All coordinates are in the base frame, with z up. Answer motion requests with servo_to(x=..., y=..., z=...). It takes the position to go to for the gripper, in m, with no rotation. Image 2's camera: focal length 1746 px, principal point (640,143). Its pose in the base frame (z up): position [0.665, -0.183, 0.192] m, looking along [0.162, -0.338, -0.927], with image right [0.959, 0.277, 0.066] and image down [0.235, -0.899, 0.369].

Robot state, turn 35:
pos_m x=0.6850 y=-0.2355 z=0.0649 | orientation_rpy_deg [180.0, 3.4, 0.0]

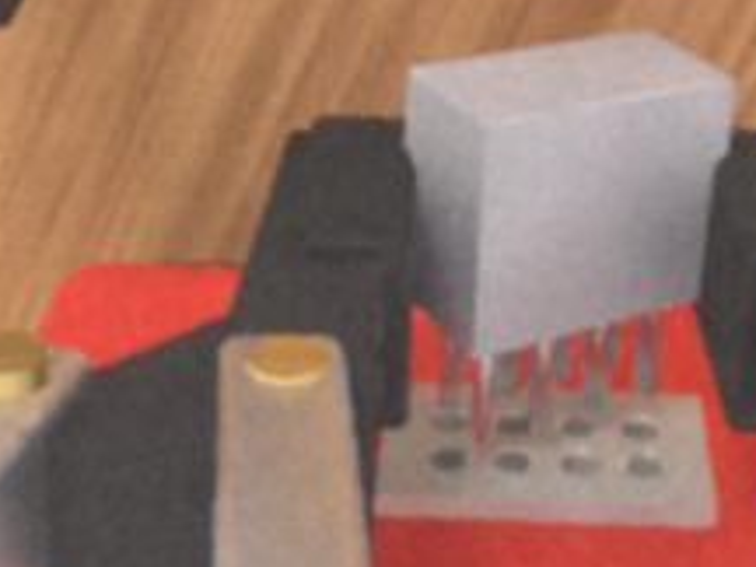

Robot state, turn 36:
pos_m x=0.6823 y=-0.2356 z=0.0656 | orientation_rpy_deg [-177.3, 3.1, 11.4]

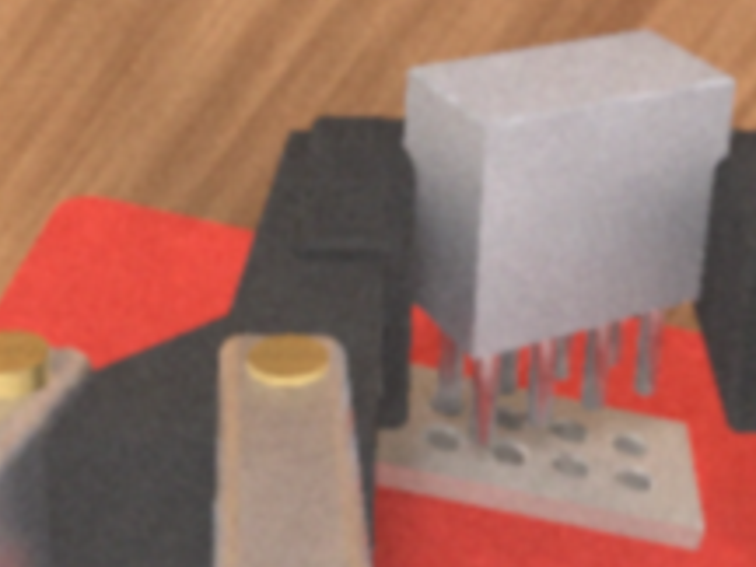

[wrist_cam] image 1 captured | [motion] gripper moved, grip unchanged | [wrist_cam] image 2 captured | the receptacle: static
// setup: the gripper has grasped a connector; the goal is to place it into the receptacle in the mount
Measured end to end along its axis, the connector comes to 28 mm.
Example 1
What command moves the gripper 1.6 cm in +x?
servo_to(x=0.6983, y=-0.2356, z=0.0656)
